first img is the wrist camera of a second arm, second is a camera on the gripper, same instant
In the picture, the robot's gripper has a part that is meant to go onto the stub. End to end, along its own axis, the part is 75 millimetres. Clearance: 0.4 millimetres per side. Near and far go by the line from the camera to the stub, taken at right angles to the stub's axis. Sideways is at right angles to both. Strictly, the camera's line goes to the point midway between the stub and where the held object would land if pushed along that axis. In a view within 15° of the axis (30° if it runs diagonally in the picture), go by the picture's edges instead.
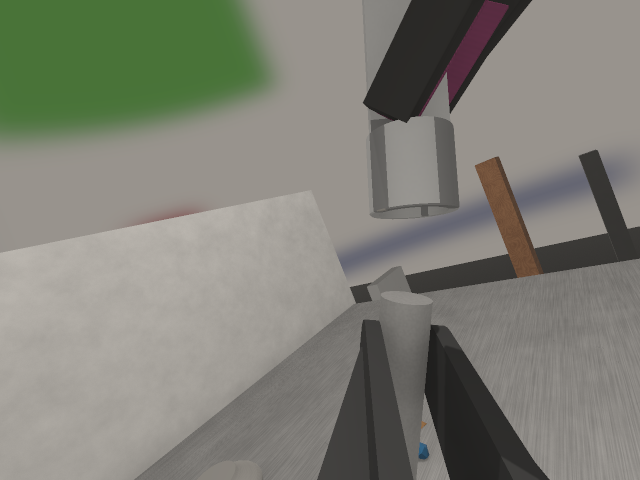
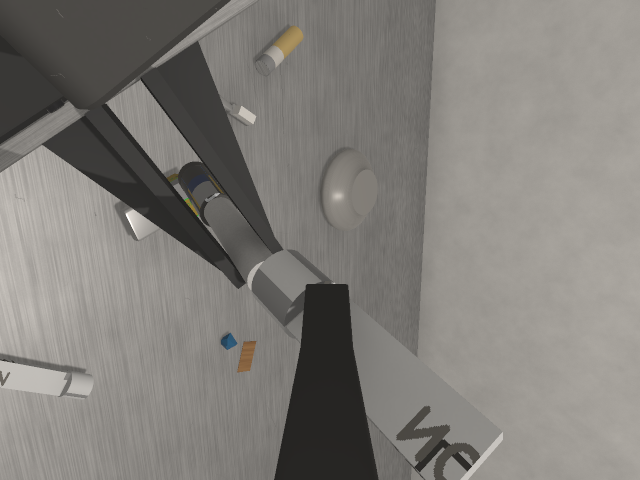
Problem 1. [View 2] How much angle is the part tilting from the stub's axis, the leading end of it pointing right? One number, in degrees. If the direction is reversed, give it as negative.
-7
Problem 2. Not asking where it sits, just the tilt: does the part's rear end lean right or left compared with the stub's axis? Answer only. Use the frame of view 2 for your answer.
Right
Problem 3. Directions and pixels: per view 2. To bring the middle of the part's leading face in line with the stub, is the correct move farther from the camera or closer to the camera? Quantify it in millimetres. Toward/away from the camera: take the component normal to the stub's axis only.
Farther, 17.3 mm
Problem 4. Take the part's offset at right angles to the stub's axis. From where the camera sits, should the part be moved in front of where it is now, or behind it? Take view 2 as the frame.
behind
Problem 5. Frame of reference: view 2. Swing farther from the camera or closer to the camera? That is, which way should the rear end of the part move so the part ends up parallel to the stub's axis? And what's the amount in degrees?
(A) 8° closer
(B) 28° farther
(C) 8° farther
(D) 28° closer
A
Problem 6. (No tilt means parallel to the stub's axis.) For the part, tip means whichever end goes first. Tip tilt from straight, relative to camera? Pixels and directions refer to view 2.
8° toward the camera.
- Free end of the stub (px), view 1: (406, 297)
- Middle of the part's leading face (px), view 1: (412, 213)
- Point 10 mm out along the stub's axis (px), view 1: (409, 264)
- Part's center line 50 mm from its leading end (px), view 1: (400, 15)
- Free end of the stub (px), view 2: (266, 277)
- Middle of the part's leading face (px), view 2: (278, 276)
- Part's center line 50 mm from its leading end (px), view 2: (389, 384)
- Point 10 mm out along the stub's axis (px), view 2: (275, 291)
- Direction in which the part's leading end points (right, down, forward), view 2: [-0.60, -0.47, 0.65]
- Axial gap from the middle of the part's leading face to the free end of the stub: 24.9 mm
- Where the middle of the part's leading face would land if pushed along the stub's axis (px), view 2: (252, 241)
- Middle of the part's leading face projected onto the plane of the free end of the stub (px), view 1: (403, 315)
